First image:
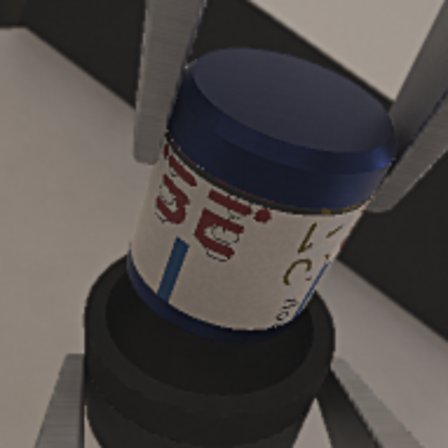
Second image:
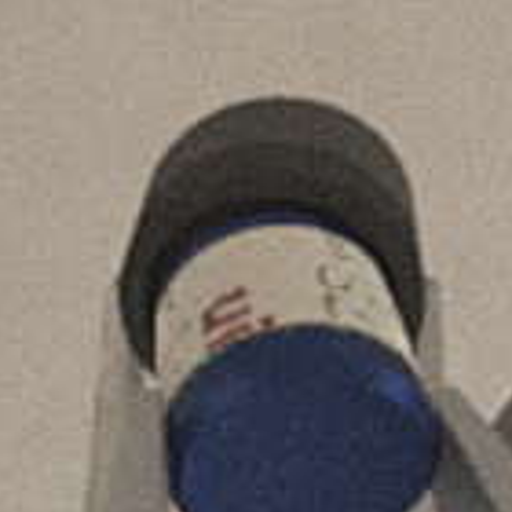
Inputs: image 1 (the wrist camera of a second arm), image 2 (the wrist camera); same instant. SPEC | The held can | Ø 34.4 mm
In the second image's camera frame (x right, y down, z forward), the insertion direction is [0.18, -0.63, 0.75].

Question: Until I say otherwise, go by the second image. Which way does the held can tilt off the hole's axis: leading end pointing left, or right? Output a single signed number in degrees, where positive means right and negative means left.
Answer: -9.9
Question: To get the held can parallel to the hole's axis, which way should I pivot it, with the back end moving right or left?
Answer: left
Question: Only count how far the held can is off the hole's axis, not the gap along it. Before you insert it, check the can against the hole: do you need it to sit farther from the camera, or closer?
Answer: Farther
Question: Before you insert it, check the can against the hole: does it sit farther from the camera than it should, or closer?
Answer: Closer
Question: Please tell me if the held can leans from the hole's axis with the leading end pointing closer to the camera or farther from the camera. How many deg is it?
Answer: 0.4° farther
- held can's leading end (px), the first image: [210, 284]
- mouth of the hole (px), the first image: [208, 314]
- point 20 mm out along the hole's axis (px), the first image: [225, 229]
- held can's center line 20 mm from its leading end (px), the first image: [248, 196]
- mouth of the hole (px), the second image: [266, 311]
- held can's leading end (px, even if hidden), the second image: [267, 308]
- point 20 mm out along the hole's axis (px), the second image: [259, 389]
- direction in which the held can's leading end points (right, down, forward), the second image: [0.01, -0.63, 0.77]
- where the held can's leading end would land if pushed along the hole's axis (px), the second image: [268, 292]
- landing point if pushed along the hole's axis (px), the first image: [207, 301]
